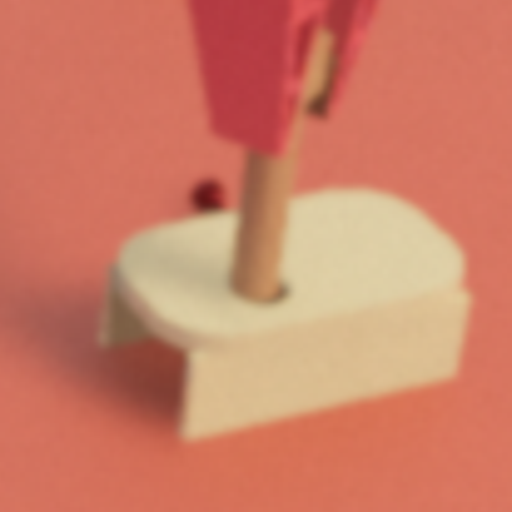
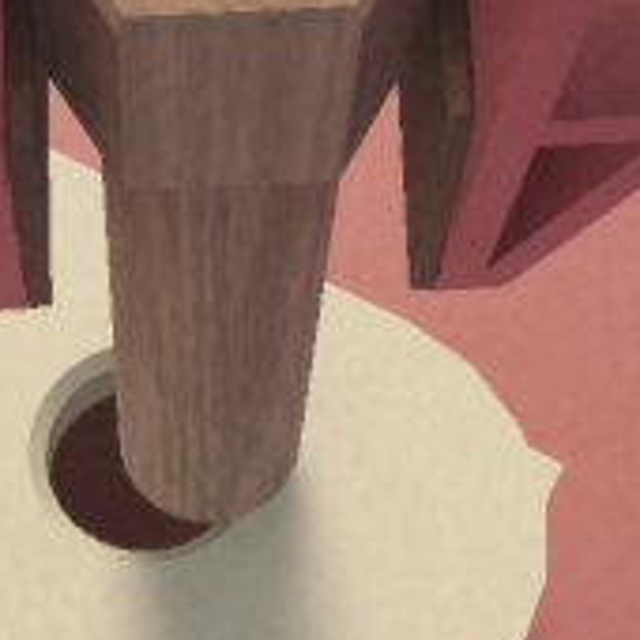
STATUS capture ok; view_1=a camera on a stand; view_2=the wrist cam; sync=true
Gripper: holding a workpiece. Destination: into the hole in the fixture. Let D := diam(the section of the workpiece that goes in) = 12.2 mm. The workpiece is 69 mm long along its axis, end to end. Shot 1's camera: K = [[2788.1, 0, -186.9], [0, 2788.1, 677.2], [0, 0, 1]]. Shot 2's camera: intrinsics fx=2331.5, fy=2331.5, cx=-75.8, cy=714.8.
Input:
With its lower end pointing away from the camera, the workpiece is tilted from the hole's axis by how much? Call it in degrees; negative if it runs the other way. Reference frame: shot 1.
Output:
0
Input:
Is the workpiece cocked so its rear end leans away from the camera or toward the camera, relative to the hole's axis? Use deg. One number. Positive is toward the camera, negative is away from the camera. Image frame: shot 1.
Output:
0
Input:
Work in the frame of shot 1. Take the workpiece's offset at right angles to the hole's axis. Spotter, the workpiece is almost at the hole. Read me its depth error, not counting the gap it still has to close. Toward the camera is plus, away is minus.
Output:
+3.9 mm
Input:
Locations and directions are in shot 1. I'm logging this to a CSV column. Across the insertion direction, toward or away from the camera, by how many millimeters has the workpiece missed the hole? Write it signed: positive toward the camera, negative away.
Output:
3.9
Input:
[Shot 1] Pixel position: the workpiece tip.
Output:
(252, 291)
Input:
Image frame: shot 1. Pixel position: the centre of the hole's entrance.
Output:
(260, 286)
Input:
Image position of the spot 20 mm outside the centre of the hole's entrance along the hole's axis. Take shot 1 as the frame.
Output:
(271, 215)
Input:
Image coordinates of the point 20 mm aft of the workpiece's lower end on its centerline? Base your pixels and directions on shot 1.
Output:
(262, 219)
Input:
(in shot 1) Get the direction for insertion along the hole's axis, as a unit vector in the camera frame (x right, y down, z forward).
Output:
[-0.02, 0.76, 0.65]
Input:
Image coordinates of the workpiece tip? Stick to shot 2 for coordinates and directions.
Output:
(209, 443)
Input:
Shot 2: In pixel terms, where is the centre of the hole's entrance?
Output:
(145, 450)
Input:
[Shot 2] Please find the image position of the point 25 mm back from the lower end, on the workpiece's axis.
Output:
(215, 291)
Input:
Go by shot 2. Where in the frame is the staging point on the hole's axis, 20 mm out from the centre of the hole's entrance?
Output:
(141, 335)
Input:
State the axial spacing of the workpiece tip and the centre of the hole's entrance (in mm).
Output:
1.0
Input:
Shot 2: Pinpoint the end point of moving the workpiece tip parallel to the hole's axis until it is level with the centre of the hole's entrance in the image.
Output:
(209, 448)
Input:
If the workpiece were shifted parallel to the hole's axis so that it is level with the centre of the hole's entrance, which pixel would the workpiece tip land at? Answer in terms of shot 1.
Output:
(251, 294)
